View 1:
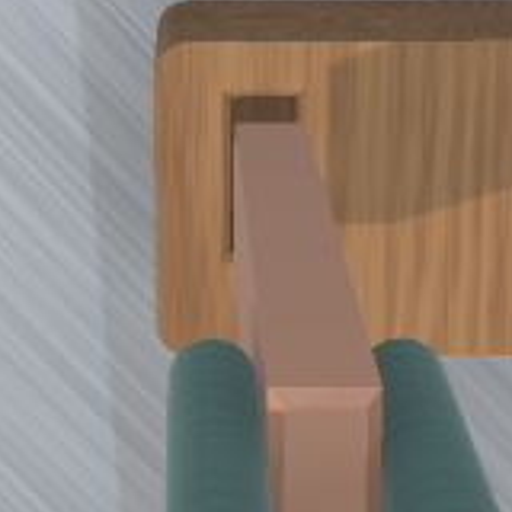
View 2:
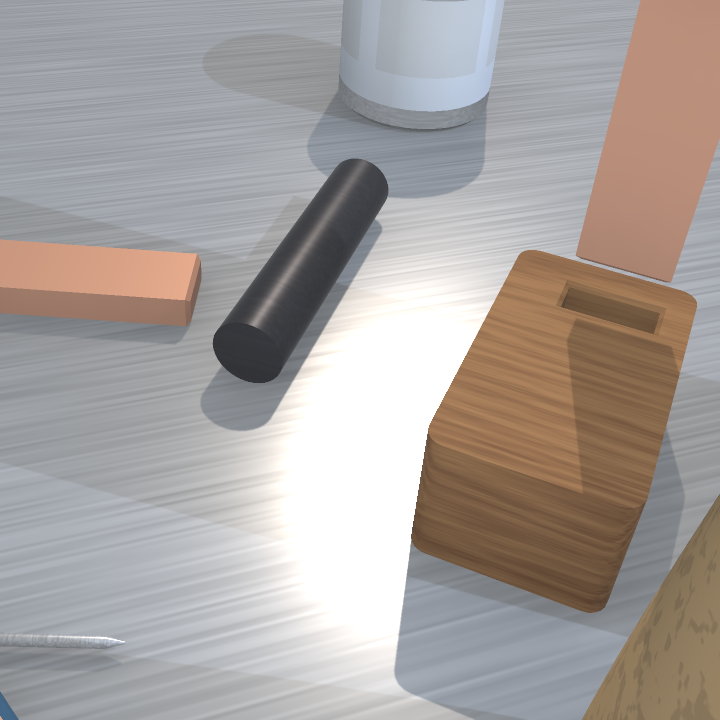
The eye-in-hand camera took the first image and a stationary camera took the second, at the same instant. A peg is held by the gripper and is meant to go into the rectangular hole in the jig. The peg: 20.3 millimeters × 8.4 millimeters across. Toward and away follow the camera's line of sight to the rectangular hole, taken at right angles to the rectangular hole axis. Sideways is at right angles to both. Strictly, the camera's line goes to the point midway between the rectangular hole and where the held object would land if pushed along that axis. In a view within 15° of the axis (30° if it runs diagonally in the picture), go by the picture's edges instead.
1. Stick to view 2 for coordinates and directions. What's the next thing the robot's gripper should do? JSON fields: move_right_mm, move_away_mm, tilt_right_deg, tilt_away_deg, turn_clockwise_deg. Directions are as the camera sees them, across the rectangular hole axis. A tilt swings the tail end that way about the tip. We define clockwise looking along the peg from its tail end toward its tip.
{"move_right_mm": -0.2, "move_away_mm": 0.0, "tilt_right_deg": 0, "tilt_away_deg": 0, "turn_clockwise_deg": 0}
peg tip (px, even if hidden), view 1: x=268, y=202
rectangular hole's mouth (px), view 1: x=264, y=177
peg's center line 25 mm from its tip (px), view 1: x=280, y=267
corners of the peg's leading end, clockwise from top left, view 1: x=243, y=130, x=294, y=129, x=293, y=273, x=243, y=274
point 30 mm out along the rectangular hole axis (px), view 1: x=277, y=249
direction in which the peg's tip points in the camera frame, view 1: [0.00, -0.24, 0.97]
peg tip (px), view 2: x=625, y=262
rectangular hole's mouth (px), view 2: x=611, y=307
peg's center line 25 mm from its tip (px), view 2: x=656, y=158
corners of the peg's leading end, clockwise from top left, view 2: x=587, y=244, x=669, y=267, x=665, y=282, x=580, y=258
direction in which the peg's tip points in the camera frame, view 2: [-0.07, 0.76, 0.65]
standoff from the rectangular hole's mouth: 11.9 mm
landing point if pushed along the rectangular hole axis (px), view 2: x=612, y=307
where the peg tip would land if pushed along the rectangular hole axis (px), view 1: x=264, y=176
